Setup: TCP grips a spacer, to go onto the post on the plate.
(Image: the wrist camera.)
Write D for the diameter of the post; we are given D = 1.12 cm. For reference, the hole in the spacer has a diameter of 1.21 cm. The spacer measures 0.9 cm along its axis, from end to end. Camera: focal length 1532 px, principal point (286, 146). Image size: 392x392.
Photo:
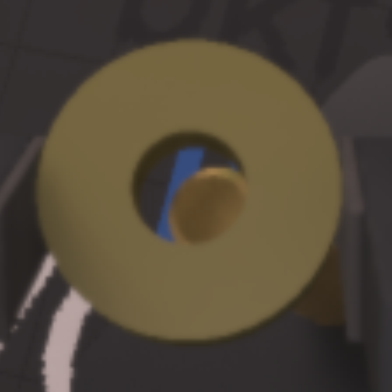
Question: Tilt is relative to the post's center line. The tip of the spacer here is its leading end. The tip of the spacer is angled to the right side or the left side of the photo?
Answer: It is angled to the left side.
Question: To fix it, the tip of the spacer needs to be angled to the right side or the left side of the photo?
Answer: It needs to be angled to the right side.
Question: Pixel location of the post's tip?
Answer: (210, 212)
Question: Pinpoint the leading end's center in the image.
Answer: (194, 202)
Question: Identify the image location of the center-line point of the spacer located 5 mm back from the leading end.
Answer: (191, 194)
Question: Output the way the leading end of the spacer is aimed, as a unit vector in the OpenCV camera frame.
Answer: [0.00, 0.21, 0.98]
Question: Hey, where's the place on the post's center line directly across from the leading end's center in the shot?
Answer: (194, 202)
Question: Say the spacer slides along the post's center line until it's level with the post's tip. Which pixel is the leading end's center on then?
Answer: (210, 212)
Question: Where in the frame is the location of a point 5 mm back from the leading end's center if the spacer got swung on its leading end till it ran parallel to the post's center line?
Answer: (179, 192)
